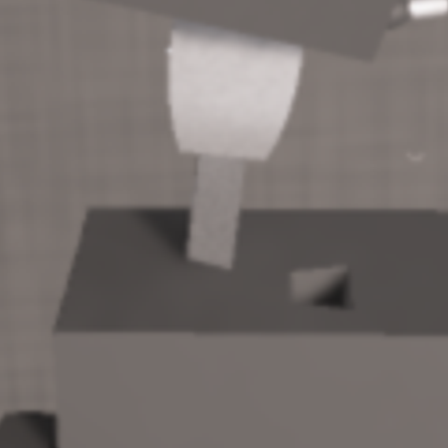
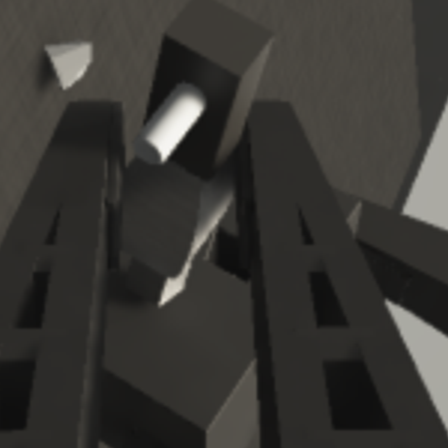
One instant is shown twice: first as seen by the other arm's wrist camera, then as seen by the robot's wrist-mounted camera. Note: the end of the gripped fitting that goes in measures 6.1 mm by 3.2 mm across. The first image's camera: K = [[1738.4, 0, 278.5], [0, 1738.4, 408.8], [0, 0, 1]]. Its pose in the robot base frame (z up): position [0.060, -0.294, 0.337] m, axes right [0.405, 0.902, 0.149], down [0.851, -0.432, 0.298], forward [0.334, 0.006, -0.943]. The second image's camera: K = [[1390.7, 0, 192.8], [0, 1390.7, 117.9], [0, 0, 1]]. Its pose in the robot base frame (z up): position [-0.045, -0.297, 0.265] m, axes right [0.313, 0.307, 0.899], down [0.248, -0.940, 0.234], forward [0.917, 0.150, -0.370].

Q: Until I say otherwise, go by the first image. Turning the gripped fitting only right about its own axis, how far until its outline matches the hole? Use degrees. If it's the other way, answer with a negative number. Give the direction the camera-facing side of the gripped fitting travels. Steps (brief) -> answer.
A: Across its tip, its midline runs from x=188, y=245 to x=230, y=249
Matched to the hole, that would run from x=188, y=244 to x=230, y=249
So it's rolled about 2° right
So: -2
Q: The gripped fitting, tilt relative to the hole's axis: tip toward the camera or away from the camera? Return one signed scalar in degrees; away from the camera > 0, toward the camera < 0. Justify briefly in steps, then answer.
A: Tip at x=209, y=247
10 mm back along its center line: x=224, y=123
If it were straight, that would be at x=207, y=116
The difference has a component of 5.2 px toward the camera
At about 4.57 px/mm, that's 5.2 / 4.57 = 1.1 mm
Its rear end leans asin(1.1 / 10) = 6° that way, so its tip points away from the camera
So: 6
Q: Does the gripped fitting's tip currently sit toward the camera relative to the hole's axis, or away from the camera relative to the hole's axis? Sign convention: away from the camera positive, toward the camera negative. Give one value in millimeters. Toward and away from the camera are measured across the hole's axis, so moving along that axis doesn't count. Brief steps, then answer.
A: The first image: tip at x=209, y=247, hole at x=320, y=287
The second image: tip at x=149, y=286, hole at x=235, y=256
Let g be the gap along the axis, d the offset away from the first image's camera, and s the offset to the right in the first image
s ≈ -8.0 mm
In the first image it looks 2.8 mm out along the axis: 0.91 g + 0.41 d + 0.01 s = 2.8
In the second image it looks -8.8 mm across the axis (right is positive): -0.88 d + 0.48 s = -8.8
Solving: g = 0.6 mm, d = 5.6 mm
So: 5.6
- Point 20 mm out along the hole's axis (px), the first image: x=325, y=8
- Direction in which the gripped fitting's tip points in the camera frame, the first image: [-0.13, 0.82, 0.56]
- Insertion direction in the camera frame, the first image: [-0.01, 0.88, 0.47]
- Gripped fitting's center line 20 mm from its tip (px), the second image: x=177, y=183
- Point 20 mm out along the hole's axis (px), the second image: x=240, y=158
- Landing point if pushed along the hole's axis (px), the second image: x=149, y=289
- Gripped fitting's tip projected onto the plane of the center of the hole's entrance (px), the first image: x=209, y=255
